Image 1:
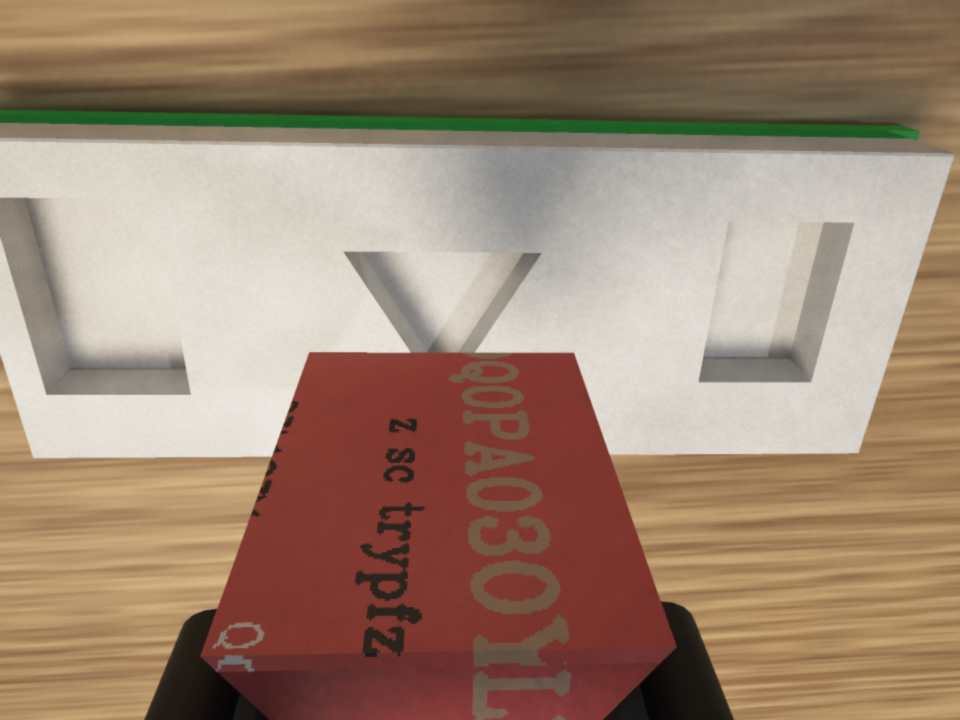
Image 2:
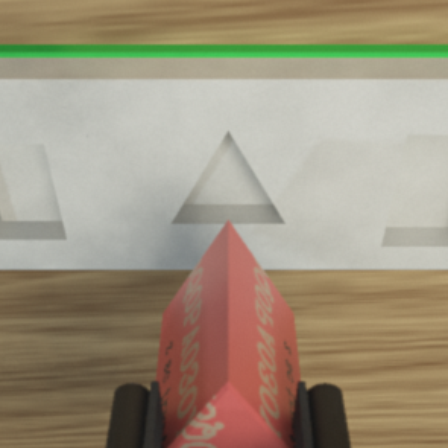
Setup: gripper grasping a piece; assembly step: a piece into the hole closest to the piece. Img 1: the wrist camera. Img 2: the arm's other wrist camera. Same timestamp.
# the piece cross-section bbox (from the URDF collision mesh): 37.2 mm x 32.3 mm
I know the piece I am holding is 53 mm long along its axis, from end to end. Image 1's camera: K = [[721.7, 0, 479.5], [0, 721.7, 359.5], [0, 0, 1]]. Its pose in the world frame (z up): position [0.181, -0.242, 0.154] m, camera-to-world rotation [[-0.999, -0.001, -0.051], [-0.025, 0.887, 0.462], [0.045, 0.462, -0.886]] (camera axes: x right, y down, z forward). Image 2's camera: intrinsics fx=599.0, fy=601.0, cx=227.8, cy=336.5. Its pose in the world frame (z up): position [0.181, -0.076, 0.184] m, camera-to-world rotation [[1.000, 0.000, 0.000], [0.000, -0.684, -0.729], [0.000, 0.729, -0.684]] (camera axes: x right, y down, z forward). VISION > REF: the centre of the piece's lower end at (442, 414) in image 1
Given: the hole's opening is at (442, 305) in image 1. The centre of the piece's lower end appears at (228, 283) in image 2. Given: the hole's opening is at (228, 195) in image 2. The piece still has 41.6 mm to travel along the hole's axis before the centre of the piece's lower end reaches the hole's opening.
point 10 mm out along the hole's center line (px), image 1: (442, 326)
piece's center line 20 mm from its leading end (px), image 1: (442, 500)
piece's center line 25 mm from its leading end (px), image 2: (228, 351)
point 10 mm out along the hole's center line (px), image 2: (228, 213)
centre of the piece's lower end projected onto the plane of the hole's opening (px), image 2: (228, 196)
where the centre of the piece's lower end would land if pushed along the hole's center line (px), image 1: (442, 304)
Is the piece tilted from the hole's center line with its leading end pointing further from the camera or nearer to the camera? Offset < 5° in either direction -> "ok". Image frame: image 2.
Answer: ok
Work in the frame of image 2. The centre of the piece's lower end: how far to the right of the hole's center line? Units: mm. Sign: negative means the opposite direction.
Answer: 0.0
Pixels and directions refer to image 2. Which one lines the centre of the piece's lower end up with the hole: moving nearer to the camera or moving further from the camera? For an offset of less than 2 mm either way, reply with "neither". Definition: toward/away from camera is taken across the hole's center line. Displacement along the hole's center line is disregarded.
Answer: neither
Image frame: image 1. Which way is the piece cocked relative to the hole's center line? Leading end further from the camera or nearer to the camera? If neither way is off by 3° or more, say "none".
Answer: none
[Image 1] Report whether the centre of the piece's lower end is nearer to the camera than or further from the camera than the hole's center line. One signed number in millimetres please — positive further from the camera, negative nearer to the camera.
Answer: -0.2
